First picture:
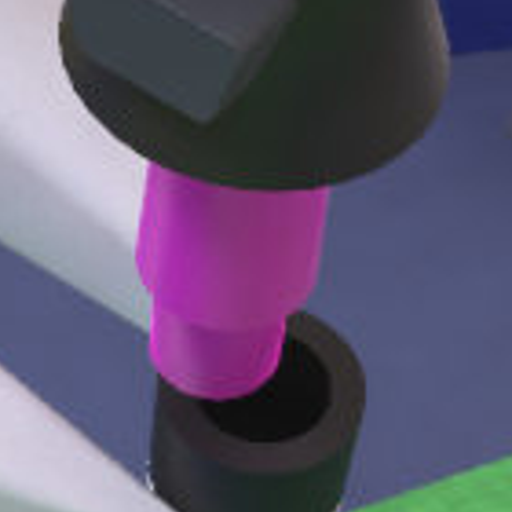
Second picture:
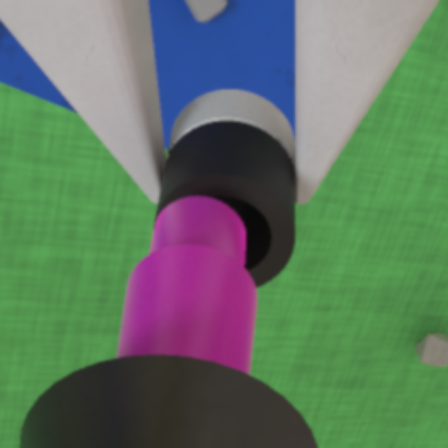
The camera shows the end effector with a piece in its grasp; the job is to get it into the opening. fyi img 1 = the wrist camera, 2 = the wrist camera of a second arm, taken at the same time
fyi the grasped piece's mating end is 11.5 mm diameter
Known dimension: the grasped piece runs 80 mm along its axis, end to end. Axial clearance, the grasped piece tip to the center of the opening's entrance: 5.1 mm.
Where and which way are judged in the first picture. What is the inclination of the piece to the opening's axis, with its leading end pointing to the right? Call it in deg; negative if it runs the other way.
0

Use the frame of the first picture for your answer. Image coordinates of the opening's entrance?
(262, 385)

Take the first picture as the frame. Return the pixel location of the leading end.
(214, 348)

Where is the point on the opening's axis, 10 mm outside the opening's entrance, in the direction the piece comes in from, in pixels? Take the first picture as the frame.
(274, 319)

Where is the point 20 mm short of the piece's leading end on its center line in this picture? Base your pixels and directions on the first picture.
(234, 203)

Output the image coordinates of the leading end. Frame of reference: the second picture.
(200, 233)

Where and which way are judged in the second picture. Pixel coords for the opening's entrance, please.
(224, 237)

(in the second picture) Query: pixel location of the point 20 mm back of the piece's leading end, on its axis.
(187, 337)

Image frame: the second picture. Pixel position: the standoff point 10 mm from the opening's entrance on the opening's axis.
(220, 283)

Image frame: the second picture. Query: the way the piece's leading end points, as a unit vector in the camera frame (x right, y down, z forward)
[0.00, -0.70, 0.71]

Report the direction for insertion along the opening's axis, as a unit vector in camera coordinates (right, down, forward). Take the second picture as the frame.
[0.00, -0.70, 0.71]

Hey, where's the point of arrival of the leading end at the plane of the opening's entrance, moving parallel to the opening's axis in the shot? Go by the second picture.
(203, 211)

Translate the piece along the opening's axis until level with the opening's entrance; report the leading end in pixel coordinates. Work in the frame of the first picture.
(210, 380)
